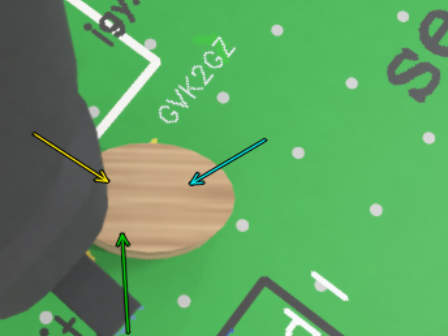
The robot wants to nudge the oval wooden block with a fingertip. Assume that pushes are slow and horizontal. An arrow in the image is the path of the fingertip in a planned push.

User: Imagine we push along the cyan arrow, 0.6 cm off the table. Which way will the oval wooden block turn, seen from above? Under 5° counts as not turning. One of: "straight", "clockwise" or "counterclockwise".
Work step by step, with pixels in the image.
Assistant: The push goes from (265, 139) to (191, 183).
In the image, it goes mostly left.
The center of mass is at (148, 204).
The push's line passes through the center of mass.
Pushing left, through the center of mass, slides it with almost no turn.
Answer: straight
